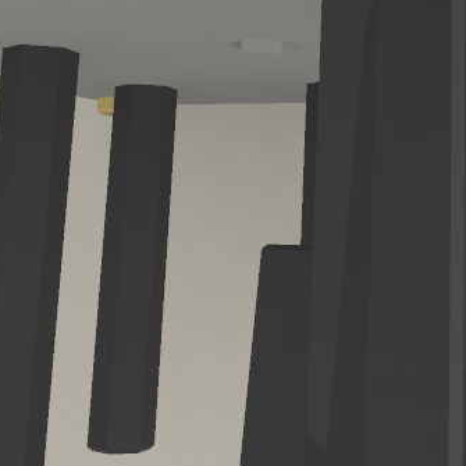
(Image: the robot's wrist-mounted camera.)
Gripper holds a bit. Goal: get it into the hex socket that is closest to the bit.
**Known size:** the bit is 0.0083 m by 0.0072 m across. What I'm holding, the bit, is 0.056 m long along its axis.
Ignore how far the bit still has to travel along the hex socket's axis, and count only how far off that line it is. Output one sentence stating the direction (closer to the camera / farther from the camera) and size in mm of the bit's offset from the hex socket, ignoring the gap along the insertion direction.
The bit is 5.7 mm closer to the camera.
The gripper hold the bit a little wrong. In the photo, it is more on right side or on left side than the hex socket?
Right side
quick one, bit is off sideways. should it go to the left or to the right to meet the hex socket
to the left
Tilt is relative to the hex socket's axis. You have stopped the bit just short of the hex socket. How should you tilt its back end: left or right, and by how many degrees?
Right, 3°
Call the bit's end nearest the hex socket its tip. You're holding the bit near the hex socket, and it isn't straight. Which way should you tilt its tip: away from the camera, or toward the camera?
toward
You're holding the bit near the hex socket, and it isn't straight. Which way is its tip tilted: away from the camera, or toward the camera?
away
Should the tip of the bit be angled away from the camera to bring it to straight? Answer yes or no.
no
